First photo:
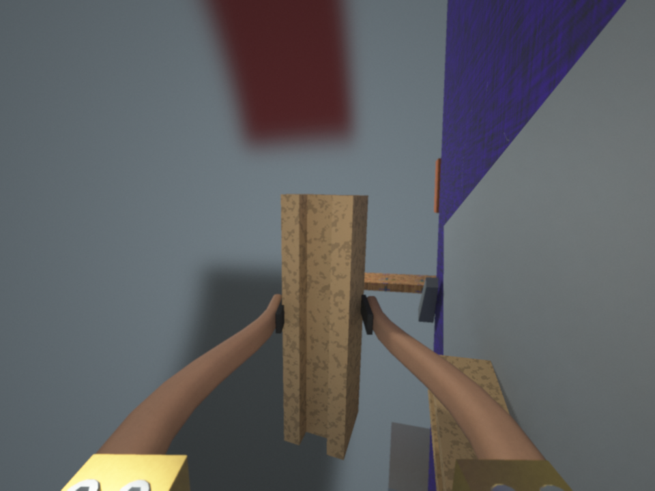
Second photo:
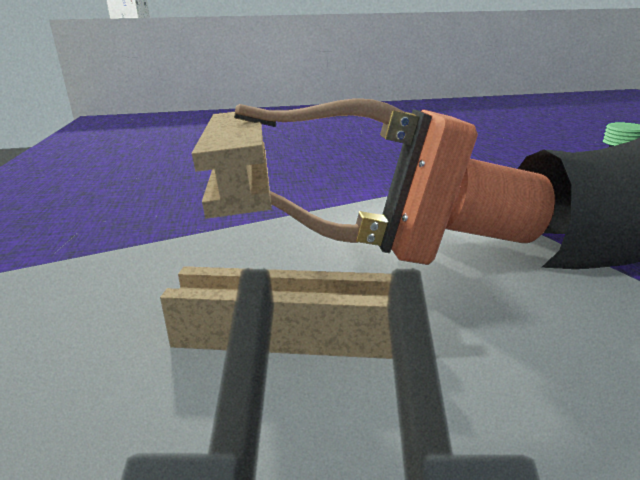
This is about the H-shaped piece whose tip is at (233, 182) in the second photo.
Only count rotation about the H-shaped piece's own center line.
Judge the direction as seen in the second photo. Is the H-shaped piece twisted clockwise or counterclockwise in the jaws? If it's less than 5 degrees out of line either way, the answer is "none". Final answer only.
Counterclockwise

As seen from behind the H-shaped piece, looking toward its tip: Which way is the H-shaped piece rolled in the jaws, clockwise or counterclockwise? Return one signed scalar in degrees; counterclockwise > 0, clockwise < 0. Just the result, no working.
-19.0

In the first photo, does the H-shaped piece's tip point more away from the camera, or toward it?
Away

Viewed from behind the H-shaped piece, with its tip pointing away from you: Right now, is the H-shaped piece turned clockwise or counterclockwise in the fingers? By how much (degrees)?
19.0 degrees clockwise

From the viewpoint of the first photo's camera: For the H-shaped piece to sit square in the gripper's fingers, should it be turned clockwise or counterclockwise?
Counterclockwise
